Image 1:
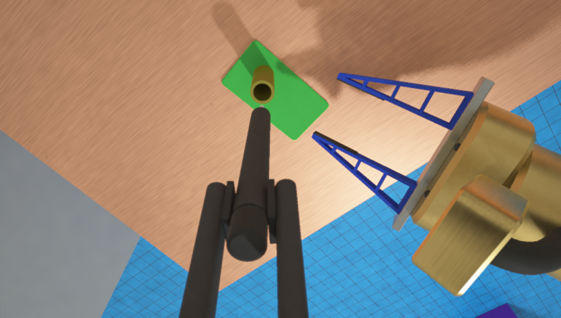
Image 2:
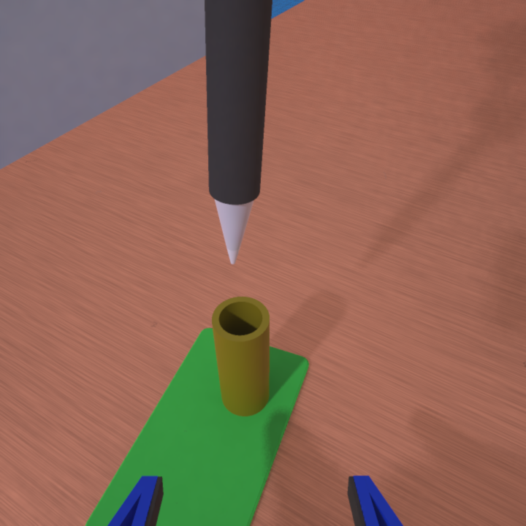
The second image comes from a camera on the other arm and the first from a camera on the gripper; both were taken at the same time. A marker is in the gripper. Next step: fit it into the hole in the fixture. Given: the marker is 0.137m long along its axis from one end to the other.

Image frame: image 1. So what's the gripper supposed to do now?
Swing the marker's tail end 4 deg to the far side, pivoting on its leading end. Move the marker 0.1 cm left and 0.1 cm to the near side. Then guide it straight in.
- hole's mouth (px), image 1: (262, 92)
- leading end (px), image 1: (262, 105)
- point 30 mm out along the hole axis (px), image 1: (260, 108)
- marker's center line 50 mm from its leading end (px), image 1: (258, 134)
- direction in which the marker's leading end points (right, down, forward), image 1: [-0.02, -0.42, 0.91]
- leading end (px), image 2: (232, 262)
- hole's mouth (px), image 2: (240, 318)
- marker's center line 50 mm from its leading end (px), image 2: (237, 56)
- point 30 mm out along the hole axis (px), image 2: (235, 238)
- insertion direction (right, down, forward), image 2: [0.01, 0.72, 0.70]
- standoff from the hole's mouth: 2.3 cm
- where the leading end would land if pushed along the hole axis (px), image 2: (237, 320)
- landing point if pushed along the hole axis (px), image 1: (262, 94)
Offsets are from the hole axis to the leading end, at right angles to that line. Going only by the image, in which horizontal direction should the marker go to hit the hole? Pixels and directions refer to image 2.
Rightward
